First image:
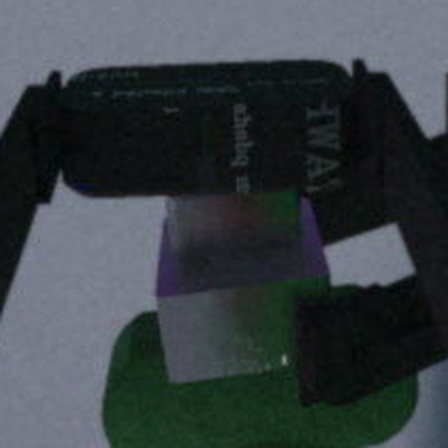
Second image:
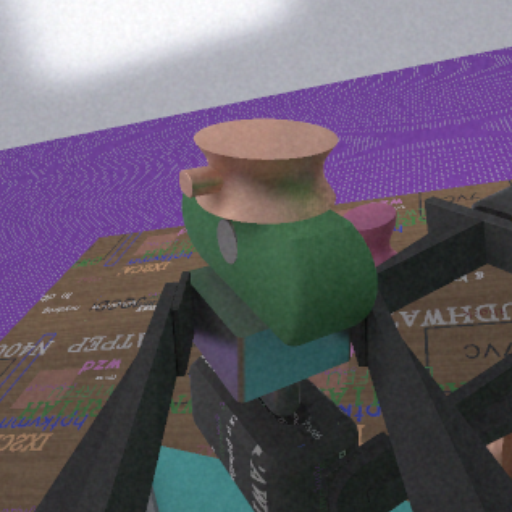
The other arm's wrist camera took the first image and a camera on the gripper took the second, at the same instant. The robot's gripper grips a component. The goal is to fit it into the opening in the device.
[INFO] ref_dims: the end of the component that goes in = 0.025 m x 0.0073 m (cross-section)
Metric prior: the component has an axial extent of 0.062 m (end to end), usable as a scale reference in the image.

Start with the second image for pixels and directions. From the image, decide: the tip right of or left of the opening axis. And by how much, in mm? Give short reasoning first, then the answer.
Tip at (265, 383), opening at (274, 391)
Gap along the axis ≈ 4.3 mm
Pushed straight in, it lands at (266, 399)
Its miss has a component of 8.2 px left
Scale that way ≈ 4.05 px/mm
Offset = 8.2 / 4.05 = 2.0 mm
=> Left, 2.0 mm
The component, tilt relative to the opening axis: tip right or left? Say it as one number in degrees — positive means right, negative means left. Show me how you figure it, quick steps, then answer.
Tip at (265, 383)
50 mm back along its center line: (265, 191)
If it were straight, that would be at (254, 185)
The difference has a component of 11.1 px right
At about 4.49 px/mm, that's 11.1 / 4.49 = 2.5 mm
Its tail end leans asin(2.5 / 50) = 3° that way, so its tip points left
=> -3
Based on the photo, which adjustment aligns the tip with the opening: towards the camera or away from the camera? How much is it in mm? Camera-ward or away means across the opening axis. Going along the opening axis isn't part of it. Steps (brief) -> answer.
The second image: tip at (265, 383), opening at (274, 391)
The first image: tip at (230, 185), opening at (221, 170)
Let g be the gap along the axis, d the offset away from the second image's camera, and s the offset to the right in the second image
s ≈ -2.0 mm
In the second image it looks 1.9 mm out along the axis: 0.82 g + 0.57 d = 1.9
In the first image it looks 1.6 mm across the axis (right is positive): -0.88 d + 0.47 s = 1.6
Solving: g = 4.3 mm, d = -2.9 mm
=> Away, 2.9 mm
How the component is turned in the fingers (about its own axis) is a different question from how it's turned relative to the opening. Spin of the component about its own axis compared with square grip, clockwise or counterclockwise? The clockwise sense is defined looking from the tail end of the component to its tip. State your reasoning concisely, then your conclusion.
Across its tip, its midline runs from (252, 388) to (277, 378)
Square in the fingers, that would run from (251, 383) to (279, 383)
So it's rolled about 28° counterclockwise
=> Counterclockwise
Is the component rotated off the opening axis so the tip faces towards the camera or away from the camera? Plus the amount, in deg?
Away, 5°
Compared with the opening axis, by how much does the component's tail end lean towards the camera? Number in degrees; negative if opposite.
5
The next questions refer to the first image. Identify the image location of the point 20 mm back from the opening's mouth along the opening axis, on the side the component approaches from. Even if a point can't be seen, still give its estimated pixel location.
(225, 275)
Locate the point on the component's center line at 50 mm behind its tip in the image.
(265, 432)
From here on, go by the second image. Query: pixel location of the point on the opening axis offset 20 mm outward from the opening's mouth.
(270, 317)
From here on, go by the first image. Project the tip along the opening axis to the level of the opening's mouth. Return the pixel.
(229, 163)
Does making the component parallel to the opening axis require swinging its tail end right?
No
